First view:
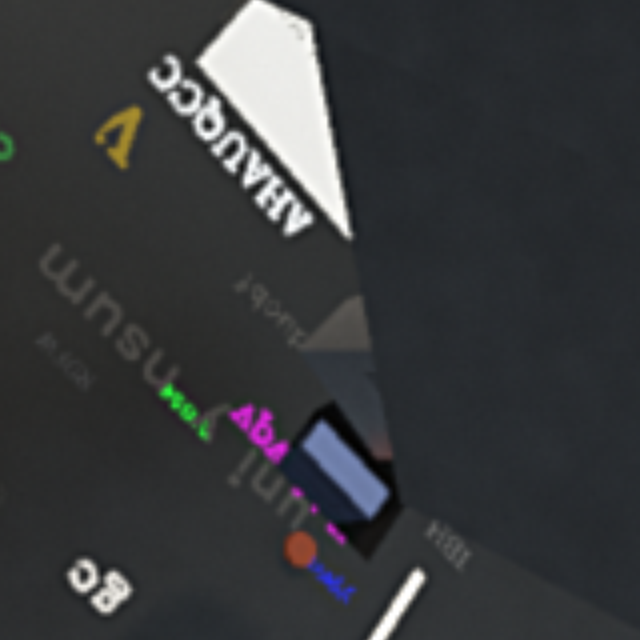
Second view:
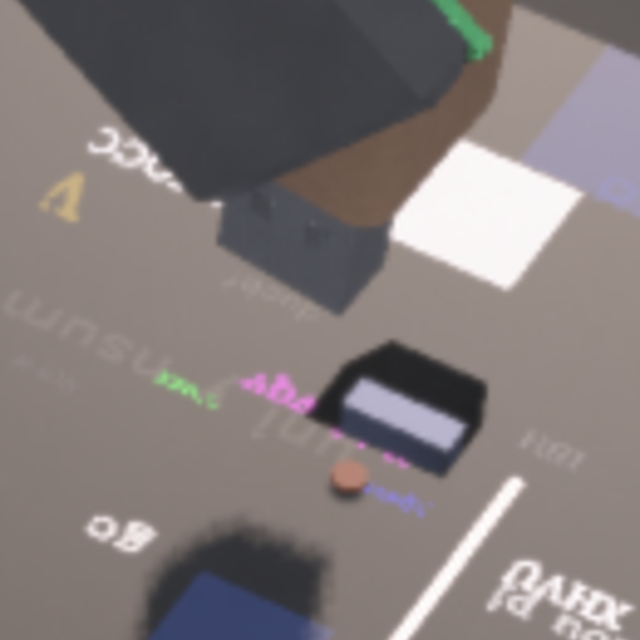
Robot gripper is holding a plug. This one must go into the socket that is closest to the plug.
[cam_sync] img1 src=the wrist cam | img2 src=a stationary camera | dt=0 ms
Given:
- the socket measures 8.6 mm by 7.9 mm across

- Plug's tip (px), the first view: (375, 362)
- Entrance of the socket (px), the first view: (354, 468)
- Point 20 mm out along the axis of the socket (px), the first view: (584, 426)
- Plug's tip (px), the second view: (314, 240)
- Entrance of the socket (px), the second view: (406, 404)
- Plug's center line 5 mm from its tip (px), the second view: (324, 185)
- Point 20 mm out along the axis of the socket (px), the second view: (448, 139)
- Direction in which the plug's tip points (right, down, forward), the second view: [-0.06, 0.53, 0.85]
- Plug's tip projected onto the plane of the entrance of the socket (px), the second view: (298, 349)
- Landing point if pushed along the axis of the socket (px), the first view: (283, 383)
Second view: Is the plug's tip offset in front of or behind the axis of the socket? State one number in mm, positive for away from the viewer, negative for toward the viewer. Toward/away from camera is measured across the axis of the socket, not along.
2.9
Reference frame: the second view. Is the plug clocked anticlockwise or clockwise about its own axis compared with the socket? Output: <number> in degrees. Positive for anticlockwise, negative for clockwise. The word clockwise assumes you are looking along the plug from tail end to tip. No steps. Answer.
-4
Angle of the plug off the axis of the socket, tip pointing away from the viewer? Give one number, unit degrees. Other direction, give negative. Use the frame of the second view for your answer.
9
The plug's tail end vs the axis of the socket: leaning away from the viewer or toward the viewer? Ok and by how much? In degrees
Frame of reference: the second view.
9° toward
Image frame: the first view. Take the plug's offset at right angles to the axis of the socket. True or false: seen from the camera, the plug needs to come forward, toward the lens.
False
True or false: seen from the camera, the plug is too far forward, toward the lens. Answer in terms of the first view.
True
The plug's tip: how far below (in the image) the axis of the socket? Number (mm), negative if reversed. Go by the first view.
-5.8
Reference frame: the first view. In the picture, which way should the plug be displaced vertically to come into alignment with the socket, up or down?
Down
